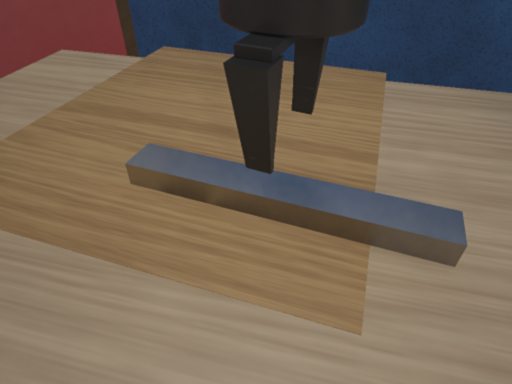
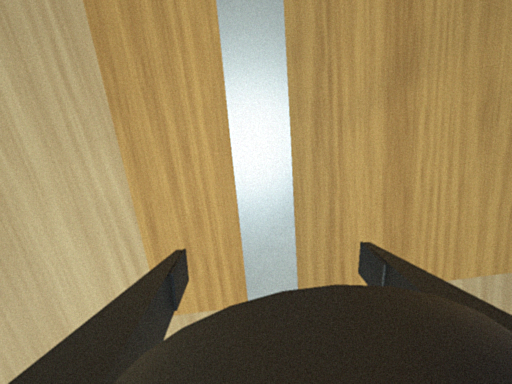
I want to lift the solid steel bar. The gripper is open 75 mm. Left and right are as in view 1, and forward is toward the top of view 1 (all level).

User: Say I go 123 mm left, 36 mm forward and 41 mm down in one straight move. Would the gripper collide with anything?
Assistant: No.
